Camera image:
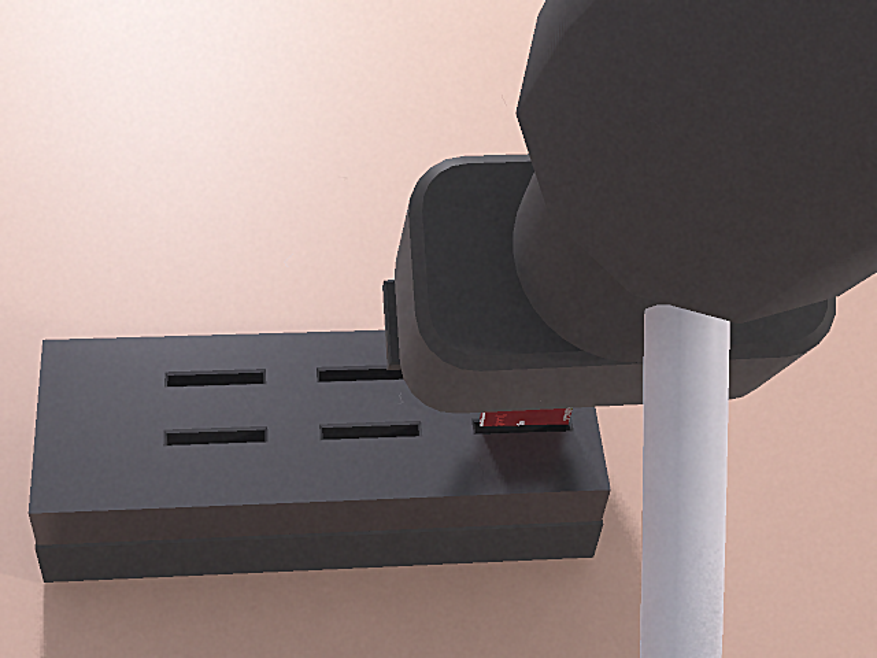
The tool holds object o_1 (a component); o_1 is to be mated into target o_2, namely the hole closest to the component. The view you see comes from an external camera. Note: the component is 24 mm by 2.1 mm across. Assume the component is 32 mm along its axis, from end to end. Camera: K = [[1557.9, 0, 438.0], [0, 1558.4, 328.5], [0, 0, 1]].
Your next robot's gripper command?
It's lined up and straight, so guide it straight in.
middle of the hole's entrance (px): (522, 424)
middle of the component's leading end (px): (523, 422)
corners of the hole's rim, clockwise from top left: (474, 420), (568, 417), (570, 429), (476, 432)
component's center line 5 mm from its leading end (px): (526, 411)
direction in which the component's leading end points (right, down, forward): [-0.10, 0.62, 0.78]
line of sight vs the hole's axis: 35°
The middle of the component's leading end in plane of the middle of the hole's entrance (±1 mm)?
yes
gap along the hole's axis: 0.5 mm
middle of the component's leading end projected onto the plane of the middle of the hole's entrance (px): (523, 423)
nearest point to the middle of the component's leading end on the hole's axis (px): (522, 423)
